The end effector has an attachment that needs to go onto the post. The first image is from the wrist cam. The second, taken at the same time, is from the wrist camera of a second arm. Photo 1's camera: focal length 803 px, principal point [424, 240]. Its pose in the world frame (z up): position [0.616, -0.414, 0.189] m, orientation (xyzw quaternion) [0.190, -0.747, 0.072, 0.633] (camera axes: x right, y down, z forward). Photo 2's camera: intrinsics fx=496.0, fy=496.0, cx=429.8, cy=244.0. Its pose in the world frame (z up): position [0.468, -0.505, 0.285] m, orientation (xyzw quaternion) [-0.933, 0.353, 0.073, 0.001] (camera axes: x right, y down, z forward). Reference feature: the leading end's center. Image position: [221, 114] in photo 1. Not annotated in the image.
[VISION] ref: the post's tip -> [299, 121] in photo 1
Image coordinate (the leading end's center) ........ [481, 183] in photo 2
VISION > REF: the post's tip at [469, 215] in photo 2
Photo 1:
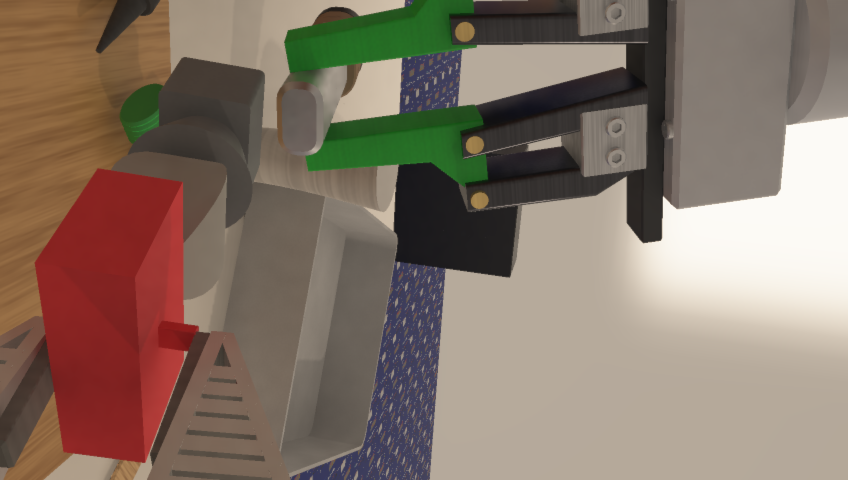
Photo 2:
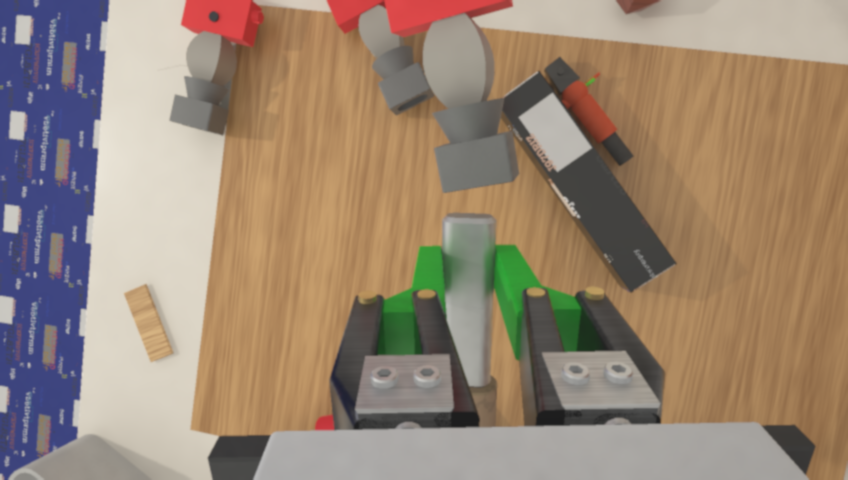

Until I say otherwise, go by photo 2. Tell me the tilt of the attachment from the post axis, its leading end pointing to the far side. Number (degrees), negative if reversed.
-1
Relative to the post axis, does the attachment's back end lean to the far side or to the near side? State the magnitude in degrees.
far side, 1°
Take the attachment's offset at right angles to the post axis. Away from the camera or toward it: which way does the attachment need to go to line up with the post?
toward
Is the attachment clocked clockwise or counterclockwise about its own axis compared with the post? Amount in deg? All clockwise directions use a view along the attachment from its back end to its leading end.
clockwise, 7°
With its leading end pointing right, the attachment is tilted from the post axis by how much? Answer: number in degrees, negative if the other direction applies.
+12
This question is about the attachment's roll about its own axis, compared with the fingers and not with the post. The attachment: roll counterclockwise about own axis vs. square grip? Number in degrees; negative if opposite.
-5
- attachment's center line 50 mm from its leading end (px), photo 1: [152, 256]
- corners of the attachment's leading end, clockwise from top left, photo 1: [180, 55], [265, 70], [259, 168], [181, 155]
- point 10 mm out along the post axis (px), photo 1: [292, 134]
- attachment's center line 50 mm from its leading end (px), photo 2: [454, 33]
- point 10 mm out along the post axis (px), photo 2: [469, 184]
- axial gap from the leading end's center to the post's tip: 8.1 mm
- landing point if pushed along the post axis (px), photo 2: [481, 206]
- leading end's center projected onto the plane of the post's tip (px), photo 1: [230, 104]
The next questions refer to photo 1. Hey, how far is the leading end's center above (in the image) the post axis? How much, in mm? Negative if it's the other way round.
+3.8
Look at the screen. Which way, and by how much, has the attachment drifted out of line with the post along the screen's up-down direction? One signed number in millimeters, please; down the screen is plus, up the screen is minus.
-3.8 mm
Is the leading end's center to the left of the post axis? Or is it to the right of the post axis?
left
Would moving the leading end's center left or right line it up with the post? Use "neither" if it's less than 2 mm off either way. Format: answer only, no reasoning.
right
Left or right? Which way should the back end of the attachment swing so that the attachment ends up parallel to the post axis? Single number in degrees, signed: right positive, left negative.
+1
